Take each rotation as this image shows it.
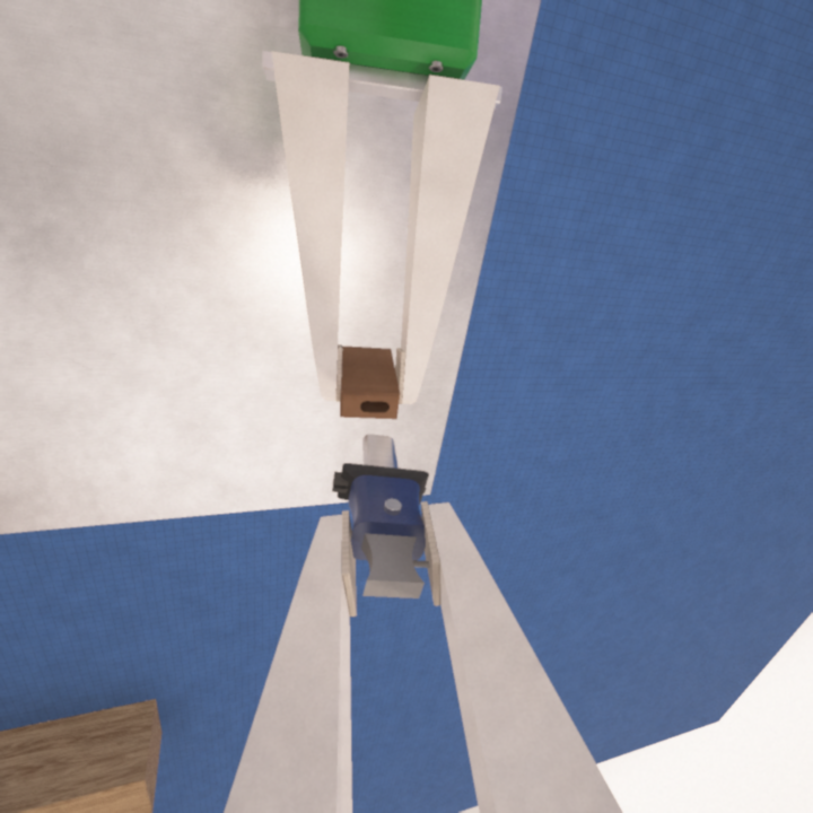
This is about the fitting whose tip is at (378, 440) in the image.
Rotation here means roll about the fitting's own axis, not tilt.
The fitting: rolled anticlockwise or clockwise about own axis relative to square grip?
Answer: clockwise
